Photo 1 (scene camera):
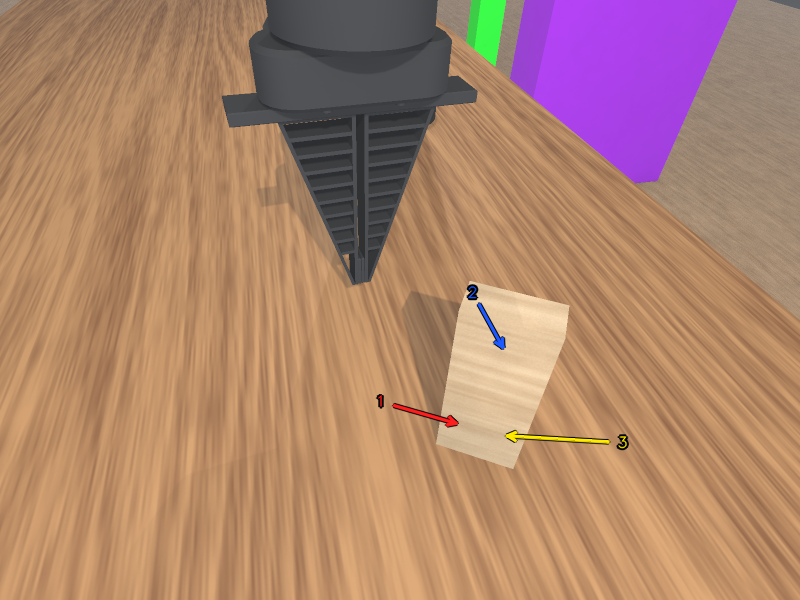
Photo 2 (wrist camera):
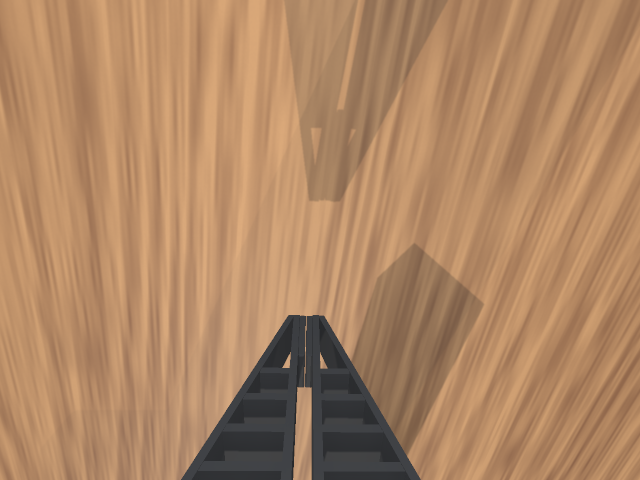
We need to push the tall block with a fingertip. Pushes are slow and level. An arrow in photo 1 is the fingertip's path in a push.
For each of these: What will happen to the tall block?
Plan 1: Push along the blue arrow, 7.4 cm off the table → It starts to tip over.
